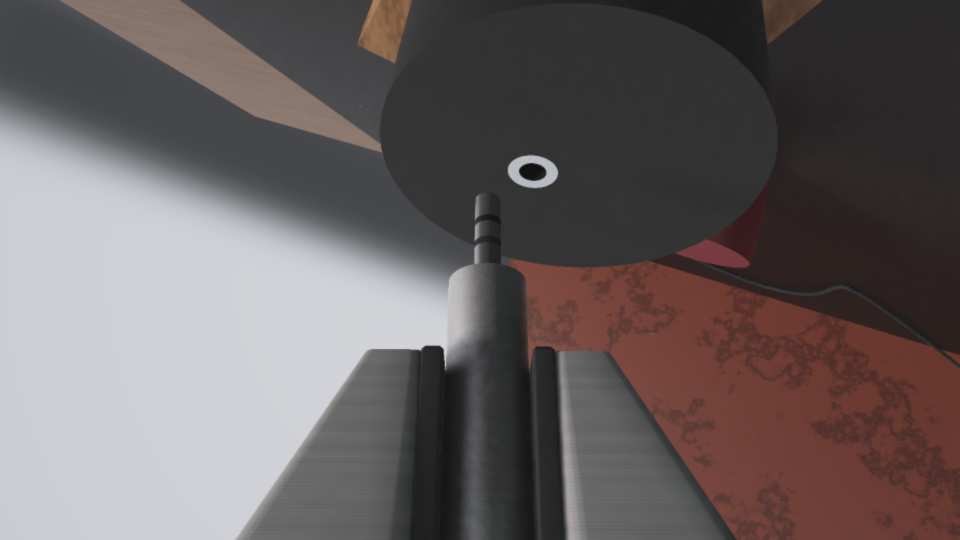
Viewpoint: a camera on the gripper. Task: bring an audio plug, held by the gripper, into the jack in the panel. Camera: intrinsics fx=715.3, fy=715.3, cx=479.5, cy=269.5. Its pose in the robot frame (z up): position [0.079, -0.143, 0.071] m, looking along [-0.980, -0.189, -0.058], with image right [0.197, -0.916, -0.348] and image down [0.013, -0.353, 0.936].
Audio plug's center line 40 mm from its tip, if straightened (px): [444, 485]

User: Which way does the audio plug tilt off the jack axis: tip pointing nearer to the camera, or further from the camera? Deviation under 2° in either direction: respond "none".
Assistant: none
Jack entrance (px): [532, 171]

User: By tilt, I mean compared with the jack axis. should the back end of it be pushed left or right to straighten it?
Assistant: left

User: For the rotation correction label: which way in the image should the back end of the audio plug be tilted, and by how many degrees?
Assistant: Left, 7°

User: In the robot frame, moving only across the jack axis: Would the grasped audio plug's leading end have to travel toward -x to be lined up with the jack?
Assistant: Yes

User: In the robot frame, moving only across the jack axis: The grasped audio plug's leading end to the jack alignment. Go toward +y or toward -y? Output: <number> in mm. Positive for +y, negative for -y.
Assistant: -7.4

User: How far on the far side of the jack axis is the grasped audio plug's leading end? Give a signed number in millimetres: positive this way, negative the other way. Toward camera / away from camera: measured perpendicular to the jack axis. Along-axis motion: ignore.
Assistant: -5.6

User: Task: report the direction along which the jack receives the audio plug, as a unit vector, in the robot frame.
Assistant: [-0.49, 0.09, -0.87]
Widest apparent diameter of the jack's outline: 28 px
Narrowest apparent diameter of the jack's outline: 18 px
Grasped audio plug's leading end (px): [487, 197]
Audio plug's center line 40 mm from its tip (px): [486, 487]

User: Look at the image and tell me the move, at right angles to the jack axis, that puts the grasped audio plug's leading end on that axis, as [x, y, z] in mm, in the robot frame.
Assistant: [-3.3, -7.4, 1.1]
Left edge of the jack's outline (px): [518, 170]
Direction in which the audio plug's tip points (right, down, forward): [0.01, -0.85, 0.53]

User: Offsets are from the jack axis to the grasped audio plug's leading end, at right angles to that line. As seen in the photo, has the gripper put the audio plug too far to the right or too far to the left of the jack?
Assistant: It has put it too far to the left.

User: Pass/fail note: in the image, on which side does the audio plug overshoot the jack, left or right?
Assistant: Left
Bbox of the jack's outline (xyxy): [518, 162, 546, 180]
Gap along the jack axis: 10.0 mm
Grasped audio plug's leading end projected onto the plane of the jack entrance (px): [496, 142]
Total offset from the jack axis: 8.2 mm
